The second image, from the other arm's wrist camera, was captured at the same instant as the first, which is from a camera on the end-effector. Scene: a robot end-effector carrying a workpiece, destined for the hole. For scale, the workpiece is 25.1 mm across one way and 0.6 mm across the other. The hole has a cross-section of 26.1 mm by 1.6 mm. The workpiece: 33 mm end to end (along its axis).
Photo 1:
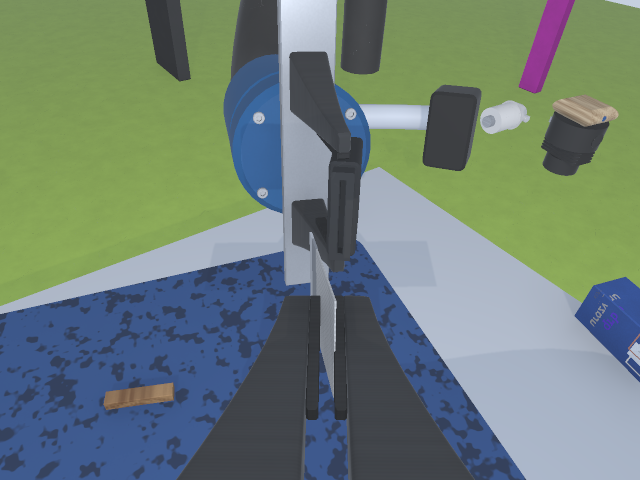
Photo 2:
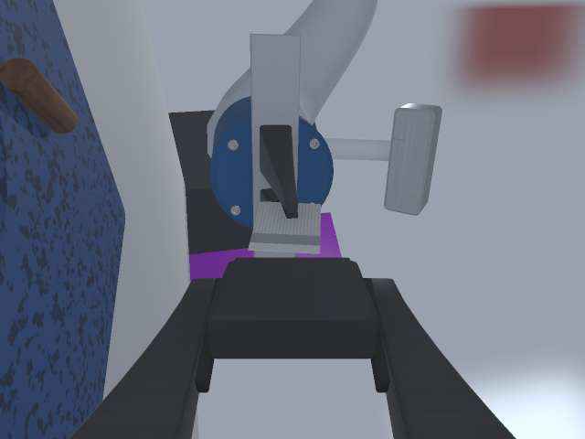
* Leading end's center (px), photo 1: (311, 273)
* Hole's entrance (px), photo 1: (341, 218)
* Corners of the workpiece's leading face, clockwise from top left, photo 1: (309, 233), (311, 233), (312, 310), (310, 310)
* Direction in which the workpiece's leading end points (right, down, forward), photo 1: [-0.16, -0.43, 0.89]
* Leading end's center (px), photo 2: (283, 251)
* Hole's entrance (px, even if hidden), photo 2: (292, 269)
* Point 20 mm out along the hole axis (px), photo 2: (292, 244)
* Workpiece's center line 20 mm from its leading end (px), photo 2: (288, 220)
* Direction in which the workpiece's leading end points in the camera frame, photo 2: [-0.07, 0.55, -0.84]
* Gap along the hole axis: 29 mm
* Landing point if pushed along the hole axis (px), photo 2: (281, 288)
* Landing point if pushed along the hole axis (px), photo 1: (322, 225)
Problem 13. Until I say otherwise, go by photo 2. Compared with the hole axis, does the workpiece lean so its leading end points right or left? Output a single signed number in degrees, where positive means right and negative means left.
-3.4
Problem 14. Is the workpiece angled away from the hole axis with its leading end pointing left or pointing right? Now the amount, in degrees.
Left, 3.4°
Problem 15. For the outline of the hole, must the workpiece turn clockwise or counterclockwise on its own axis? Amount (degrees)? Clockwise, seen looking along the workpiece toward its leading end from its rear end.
Clockwise, 1.1°
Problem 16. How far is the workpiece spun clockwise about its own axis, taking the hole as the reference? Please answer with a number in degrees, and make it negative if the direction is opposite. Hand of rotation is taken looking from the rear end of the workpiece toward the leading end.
-1.1
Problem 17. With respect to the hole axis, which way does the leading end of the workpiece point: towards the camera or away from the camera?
Away
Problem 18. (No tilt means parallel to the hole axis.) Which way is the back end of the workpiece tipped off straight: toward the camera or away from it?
The back end is tipped toward the camera.
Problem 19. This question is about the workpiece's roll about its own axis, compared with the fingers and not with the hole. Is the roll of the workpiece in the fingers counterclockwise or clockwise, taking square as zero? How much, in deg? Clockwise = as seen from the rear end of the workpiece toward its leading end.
0.0°
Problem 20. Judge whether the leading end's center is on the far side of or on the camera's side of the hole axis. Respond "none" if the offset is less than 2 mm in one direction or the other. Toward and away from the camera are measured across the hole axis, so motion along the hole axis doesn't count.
Far side
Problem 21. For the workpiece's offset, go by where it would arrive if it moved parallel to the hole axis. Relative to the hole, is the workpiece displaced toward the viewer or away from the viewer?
Away from the viewer
